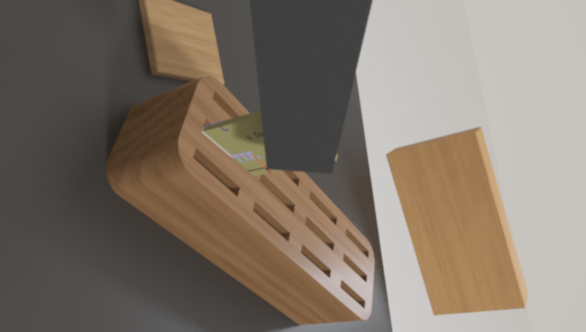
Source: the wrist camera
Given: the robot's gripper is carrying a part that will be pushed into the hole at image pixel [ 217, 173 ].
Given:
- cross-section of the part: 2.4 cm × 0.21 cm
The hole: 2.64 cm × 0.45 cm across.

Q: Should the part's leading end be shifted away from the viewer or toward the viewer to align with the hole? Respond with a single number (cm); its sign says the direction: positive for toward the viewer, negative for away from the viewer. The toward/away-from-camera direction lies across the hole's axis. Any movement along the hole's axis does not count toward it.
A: -2.56
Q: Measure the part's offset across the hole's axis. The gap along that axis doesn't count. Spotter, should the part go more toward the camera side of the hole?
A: No
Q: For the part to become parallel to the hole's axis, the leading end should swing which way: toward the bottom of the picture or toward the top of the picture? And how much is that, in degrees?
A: 3° down
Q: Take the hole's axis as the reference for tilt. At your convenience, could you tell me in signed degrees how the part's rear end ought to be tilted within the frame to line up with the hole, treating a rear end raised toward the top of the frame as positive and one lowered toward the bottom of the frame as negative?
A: +3°
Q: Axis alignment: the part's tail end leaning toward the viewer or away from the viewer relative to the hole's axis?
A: Toward
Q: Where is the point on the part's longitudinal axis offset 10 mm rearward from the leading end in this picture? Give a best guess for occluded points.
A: x=253, y=146
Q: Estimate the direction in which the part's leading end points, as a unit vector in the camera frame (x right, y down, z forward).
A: [-0.77, 0.14, 0.62]
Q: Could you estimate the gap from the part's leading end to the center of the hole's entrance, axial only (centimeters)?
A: 2.71
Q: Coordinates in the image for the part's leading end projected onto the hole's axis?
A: x=277, y=156
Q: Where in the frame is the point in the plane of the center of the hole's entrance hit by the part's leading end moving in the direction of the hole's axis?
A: x=166, y=171
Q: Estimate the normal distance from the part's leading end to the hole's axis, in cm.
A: 2.63
